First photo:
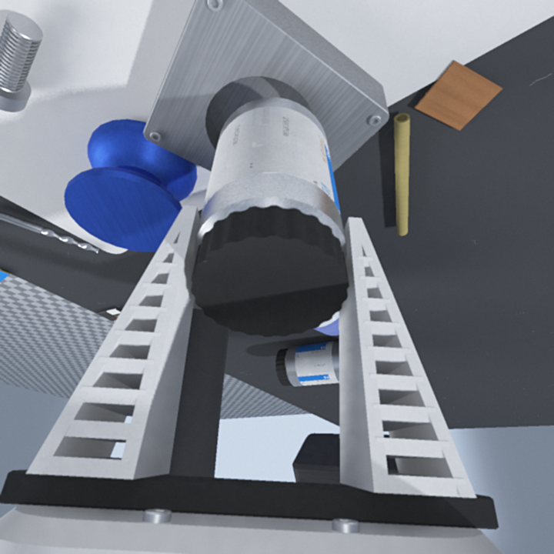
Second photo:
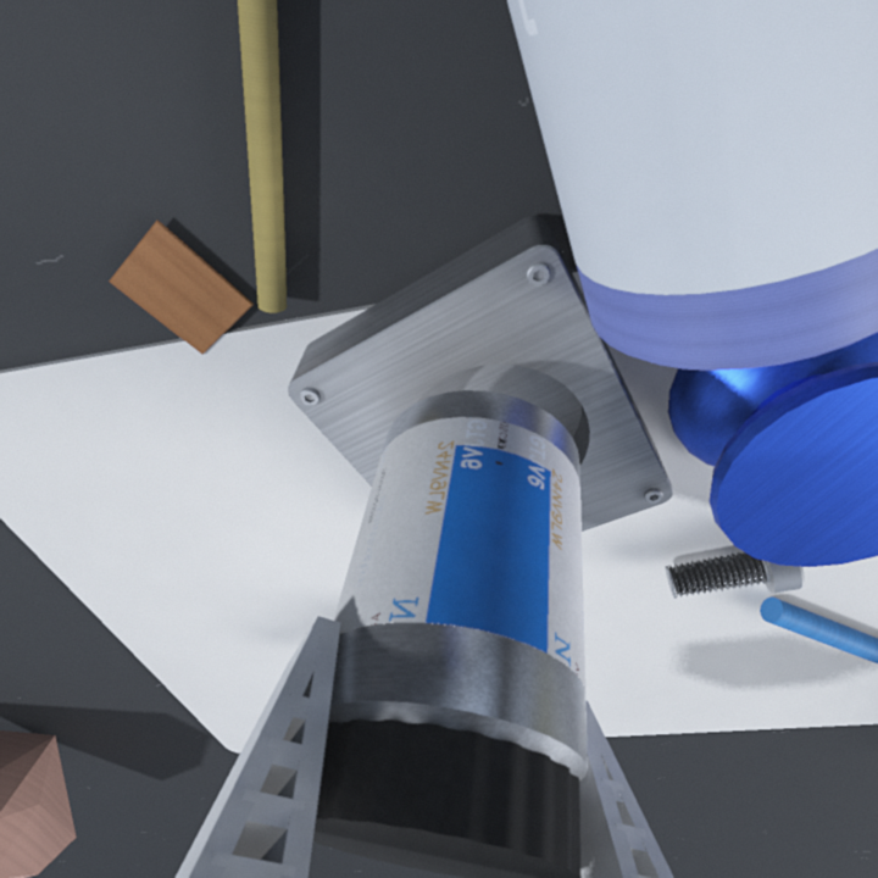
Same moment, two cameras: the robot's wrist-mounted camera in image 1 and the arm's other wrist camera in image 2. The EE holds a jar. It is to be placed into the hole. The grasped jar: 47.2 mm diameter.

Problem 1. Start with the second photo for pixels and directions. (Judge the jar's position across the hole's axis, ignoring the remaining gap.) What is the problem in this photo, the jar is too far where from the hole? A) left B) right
A
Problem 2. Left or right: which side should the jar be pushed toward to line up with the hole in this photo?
right
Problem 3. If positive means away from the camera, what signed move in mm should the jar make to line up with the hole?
+5.0 mm
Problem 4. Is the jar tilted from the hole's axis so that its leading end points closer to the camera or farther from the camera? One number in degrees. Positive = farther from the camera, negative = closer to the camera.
-8
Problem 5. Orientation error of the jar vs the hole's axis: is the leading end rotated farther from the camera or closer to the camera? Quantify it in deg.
Closer, 8°
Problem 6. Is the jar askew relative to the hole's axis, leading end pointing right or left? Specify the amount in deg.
Right, 7°
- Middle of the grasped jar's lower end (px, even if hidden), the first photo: (272, 151)
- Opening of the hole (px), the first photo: (260, 131)
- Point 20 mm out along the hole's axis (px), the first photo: (257, 161)
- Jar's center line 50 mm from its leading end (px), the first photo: (271, 225)
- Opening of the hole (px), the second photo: (496, 443)
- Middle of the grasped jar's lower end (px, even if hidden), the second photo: (480, 456)
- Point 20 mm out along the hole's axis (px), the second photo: (499, 496)
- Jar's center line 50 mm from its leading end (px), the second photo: (454, 656)
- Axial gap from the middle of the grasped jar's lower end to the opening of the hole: 10.8 mm
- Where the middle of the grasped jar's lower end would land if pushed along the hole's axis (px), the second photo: (479, 429)
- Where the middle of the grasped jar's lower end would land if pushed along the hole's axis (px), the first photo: (273, 135)
